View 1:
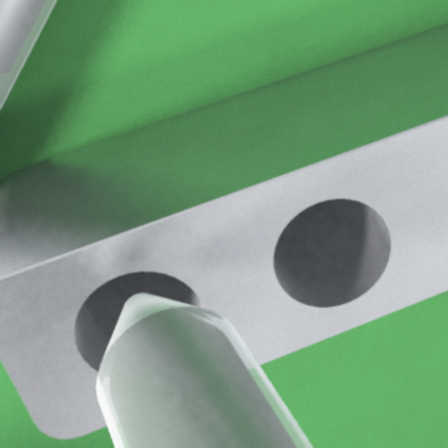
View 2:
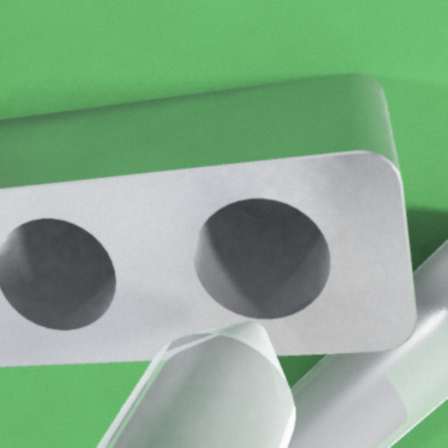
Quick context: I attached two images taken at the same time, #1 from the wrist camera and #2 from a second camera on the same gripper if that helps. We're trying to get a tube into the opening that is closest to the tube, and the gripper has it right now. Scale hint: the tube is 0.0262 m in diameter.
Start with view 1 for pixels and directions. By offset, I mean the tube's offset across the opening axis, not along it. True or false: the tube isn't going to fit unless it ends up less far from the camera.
False
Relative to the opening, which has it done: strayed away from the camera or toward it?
toward
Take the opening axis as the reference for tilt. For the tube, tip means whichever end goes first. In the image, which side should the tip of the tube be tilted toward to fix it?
Right
